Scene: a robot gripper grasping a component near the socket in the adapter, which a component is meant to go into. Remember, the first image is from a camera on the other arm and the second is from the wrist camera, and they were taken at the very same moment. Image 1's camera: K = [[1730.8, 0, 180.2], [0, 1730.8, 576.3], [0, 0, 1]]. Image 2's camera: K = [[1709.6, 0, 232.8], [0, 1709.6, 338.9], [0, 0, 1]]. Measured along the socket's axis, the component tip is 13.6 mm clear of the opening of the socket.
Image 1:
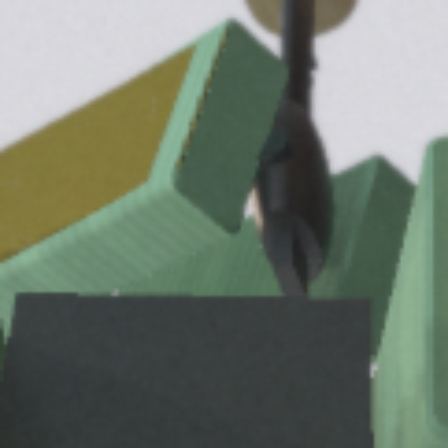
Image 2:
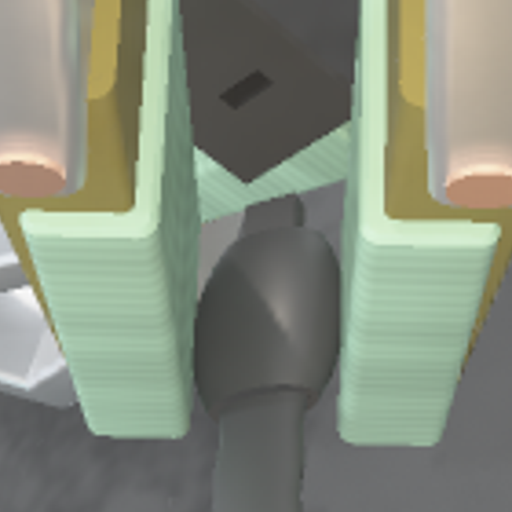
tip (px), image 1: (290, 285)
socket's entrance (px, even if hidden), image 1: (252, 373)
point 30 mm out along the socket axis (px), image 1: (262, 159)
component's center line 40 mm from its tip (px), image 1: (297, 35)
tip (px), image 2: (275, 205)
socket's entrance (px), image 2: (246, 90)
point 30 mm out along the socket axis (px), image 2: (226, 340)
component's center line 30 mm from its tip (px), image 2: (258, 485)
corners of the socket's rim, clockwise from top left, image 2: (217, 96), (257, 69), (275, 83), (235, 110)
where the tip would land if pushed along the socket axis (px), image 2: (282, 99)
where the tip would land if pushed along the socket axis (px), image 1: (287, 388)

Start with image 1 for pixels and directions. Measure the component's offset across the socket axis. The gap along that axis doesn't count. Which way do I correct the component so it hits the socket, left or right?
left

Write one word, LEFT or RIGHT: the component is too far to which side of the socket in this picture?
RIGHT

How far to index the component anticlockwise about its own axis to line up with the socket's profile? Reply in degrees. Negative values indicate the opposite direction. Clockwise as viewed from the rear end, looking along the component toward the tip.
19

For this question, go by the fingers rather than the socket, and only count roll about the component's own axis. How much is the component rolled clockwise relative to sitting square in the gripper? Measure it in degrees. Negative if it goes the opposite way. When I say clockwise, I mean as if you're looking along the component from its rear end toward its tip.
-25

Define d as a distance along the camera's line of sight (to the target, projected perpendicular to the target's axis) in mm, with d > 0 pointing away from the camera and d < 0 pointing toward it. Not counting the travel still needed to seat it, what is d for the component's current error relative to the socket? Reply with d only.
1.7

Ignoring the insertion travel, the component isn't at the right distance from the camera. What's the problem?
It's too far from the camera.

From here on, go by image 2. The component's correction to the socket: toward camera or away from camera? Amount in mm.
Toward camera, 0.8 mm.

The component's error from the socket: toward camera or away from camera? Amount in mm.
Away from camera, 0.8 mm.
